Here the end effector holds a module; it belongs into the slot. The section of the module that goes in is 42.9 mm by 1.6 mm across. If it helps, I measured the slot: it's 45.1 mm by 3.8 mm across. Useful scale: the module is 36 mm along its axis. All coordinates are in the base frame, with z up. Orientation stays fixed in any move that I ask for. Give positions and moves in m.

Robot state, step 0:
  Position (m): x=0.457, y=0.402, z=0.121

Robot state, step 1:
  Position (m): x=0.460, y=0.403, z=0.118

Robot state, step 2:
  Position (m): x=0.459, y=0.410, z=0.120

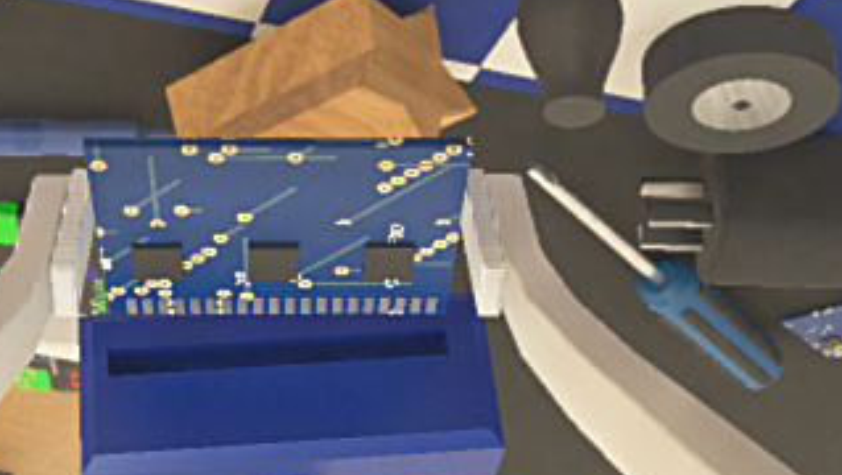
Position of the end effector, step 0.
x=0.457, y=0.402, z=0.121
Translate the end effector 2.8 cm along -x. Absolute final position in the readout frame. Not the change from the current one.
x=0.431, y=0.410, z=0.120
